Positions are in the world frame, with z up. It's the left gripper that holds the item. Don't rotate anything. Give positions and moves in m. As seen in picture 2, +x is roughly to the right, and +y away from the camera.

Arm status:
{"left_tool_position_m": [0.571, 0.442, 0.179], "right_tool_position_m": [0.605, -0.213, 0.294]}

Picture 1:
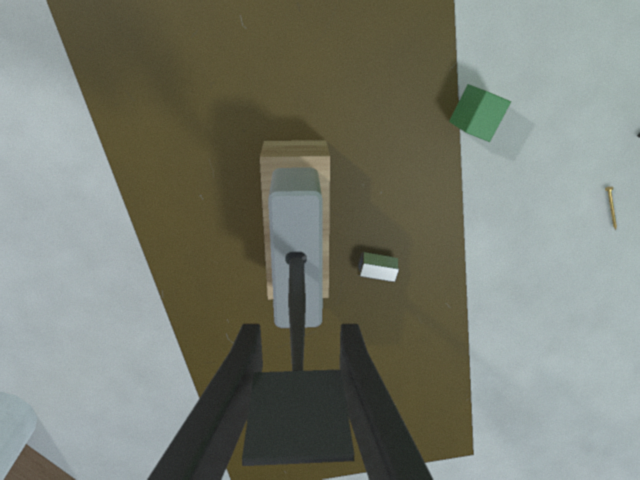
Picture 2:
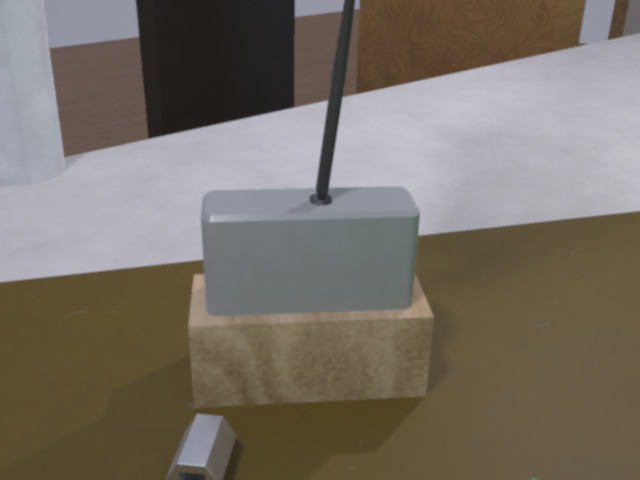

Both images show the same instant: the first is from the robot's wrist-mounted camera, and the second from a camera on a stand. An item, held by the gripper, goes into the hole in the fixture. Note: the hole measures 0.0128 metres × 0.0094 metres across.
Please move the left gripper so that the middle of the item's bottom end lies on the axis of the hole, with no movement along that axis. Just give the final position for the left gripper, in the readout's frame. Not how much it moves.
[0.571, 0.442, 0.179]
